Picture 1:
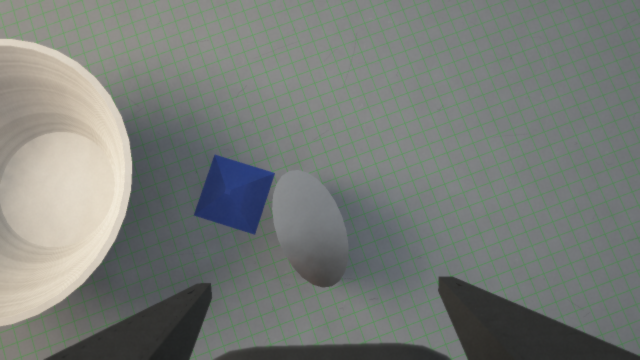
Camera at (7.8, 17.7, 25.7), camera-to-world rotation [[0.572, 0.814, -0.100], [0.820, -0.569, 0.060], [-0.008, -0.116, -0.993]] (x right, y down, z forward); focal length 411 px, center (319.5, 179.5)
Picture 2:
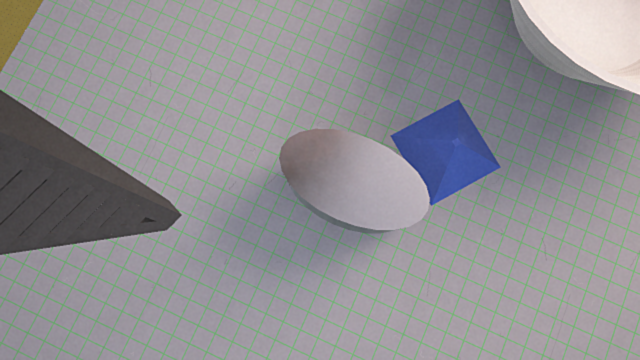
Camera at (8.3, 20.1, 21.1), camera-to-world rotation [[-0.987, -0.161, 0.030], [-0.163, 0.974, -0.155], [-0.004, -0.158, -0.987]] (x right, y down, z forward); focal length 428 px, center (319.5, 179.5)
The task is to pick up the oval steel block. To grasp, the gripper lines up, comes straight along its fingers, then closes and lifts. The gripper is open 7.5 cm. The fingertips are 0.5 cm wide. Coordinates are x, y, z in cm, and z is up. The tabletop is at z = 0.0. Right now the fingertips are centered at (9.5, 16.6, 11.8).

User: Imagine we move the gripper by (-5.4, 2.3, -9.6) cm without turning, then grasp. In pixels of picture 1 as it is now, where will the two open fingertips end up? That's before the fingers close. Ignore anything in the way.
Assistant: (238, 164) and (367, 160)

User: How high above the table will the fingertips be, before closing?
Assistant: 2.2 cm

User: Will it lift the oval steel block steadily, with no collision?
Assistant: No

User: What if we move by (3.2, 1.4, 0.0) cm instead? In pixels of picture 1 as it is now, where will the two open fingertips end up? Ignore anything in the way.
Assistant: (299, 347) and (530, 341)

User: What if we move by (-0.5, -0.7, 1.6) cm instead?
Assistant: (165, 297) and (423, 290)

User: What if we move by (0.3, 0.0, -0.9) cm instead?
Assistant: (223, 294) and (437, 288)

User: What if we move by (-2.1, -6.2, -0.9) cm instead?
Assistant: (36, 340) and (251, 334)

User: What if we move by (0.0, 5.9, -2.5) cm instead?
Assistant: (351, 194) and (538, 189)

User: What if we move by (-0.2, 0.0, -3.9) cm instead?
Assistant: (234, 273) and (410, 268)

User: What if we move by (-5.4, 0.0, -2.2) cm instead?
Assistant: (153, 168) and (341, 162)
